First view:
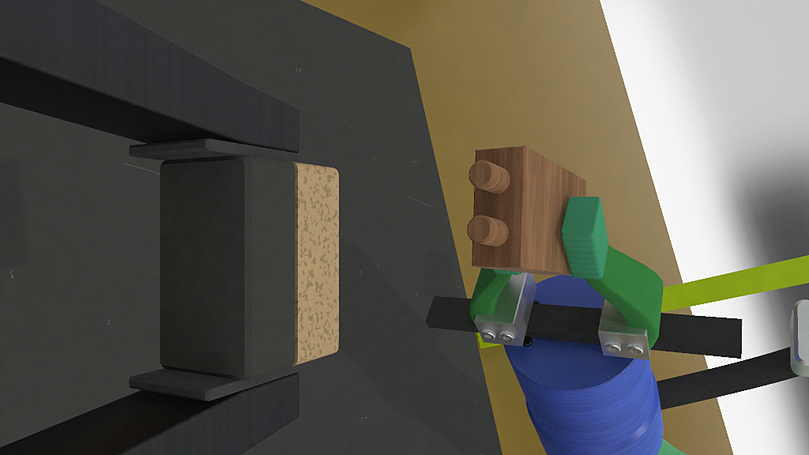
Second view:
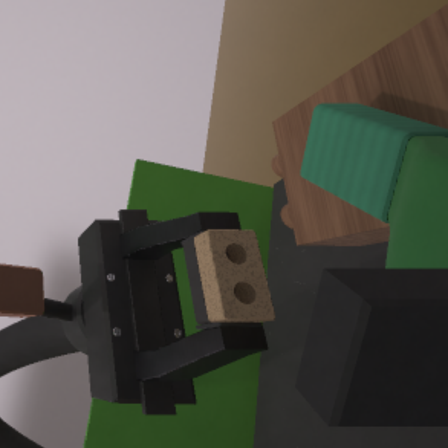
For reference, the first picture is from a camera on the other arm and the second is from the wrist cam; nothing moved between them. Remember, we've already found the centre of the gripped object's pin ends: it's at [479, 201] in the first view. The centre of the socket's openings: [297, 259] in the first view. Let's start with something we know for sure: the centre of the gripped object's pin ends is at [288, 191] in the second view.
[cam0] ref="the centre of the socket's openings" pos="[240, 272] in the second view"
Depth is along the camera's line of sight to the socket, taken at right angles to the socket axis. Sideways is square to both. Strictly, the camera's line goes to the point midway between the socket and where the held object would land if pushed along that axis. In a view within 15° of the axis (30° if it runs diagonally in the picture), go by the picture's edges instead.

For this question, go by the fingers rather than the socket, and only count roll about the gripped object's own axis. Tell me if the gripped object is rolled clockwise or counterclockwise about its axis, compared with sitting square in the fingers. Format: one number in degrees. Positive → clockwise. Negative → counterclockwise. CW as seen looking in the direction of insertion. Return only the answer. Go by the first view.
1.2

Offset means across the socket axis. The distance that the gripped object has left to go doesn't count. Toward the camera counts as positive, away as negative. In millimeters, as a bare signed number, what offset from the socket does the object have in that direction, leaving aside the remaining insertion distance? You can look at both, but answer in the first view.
15.6

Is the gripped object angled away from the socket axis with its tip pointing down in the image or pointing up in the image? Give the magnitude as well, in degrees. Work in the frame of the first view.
5.7° up

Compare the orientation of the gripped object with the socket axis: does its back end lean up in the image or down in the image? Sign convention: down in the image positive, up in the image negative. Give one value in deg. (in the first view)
5.7

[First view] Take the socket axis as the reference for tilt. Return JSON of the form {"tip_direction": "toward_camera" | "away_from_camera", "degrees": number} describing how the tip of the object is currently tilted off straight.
{"tip_direction": "away_from_camera", "degrees": 4.4}

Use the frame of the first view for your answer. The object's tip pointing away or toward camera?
away

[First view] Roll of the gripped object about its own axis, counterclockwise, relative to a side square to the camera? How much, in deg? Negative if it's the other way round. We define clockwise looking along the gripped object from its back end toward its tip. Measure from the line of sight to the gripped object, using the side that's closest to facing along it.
-17.8
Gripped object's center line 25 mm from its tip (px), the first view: [512, 211]
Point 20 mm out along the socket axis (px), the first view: [348, 255]
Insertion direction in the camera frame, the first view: [-0.46, 0.00, -0.89]
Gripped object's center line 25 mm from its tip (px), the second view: [340, 170]
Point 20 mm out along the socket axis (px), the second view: [267, 264]
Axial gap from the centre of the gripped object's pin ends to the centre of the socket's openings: 65.7 mm
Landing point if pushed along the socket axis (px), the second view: [197, 238]
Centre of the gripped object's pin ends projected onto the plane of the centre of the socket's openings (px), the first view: [361, 189]
